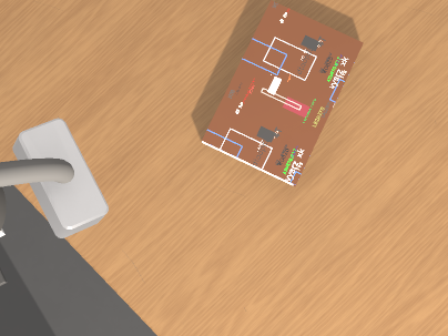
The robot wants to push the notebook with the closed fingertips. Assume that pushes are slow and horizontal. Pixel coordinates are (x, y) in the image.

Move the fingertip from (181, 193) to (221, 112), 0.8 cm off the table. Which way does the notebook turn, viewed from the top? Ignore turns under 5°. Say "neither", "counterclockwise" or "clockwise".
clockwise
